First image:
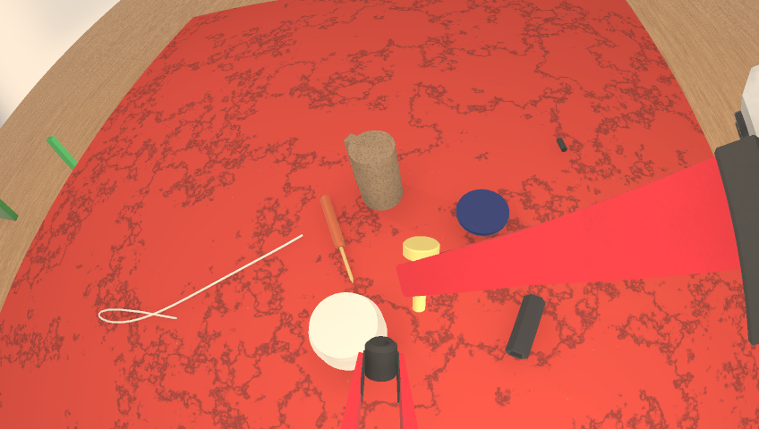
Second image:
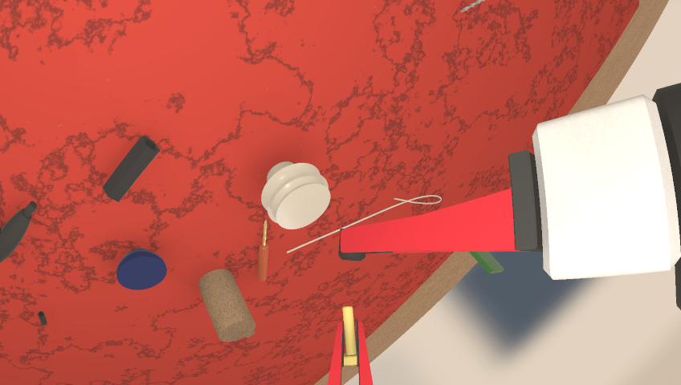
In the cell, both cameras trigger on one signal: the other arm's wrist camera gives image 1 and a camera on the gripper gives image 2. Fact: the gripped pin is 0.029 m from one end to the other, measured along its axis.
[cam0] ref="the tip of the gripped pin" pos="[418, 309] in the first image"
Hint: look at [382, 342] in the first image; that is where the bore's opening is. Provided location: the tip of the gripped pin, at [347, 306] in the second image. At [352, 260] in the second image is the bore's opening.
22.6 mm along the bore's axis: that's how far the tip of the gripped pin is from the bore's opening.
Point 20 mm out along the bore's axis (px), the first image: [383, 301]
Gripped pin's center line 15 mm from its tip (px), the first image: [420, 276]
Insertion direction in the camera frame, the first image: [-0.01, 0.99, 0.15]
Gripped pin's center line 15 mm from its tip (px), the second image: [349, 335]
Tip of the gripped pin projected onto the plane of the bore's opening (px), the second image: [350, 261]
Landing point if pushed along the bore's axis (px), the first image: [416, 359]
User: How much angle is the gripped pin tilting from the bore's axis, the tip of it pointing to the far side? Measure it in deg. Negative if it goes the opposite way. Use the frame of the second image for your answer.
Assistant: 9
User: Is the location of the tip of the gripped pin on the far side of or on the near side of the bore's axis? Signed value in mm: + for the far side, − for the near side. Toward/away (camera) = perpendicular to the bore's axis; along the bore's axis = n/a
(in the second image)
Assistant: -20.7
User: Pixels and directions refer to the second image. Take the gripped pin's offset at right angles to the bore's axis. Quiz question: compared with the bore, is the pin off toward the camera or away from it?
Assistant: Toward it
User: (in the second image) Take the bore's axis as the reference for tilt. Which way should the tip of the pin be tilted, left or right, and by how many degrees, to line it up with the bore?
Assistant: Right, 9 degrees
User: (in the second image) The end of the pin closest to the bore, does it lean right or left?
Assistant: It leans left.
